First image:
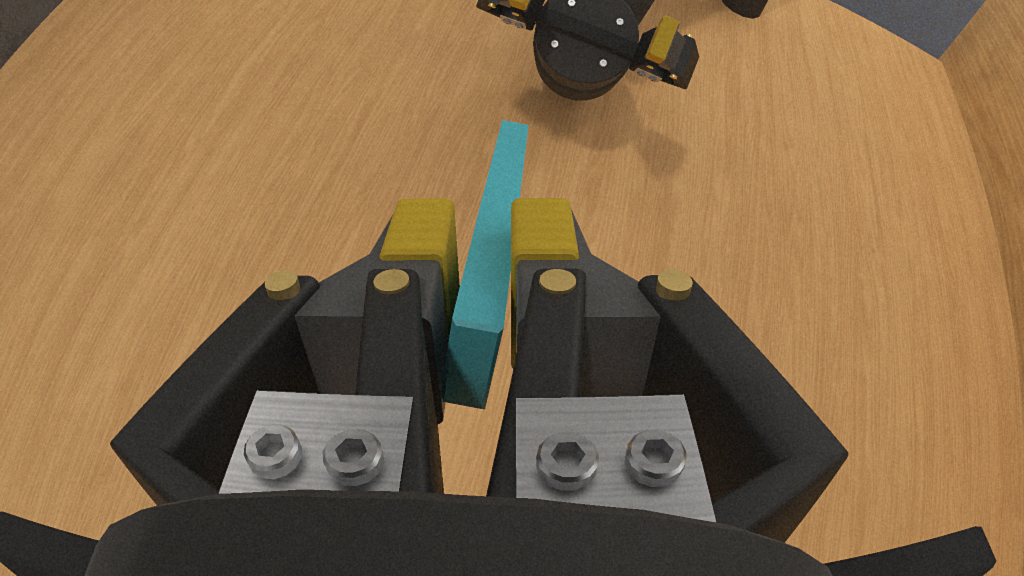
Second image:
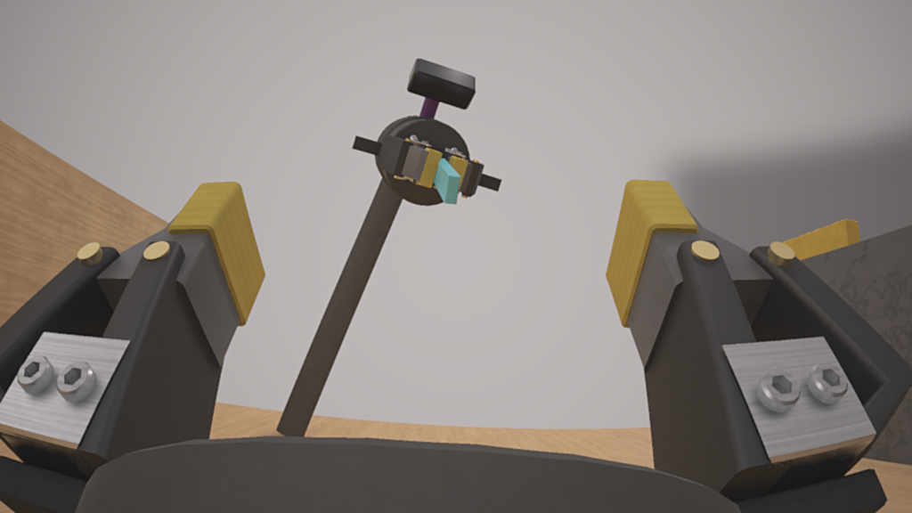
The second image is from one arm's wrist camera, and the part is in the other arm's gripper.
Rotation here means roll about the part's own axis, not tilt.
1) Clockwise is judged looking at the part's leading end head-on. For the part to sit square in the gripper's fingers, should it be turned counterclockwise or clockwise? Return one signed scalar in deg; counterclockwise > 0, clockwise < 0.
-10.5
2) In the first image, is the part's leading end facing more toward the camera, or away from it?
Away
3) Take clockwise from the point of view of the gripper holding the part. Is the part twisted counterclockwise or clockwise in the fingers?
Clockwise
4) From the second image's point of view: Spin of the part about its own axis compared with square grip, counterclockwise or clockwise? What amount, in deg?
Counterclockwise, 10.5°
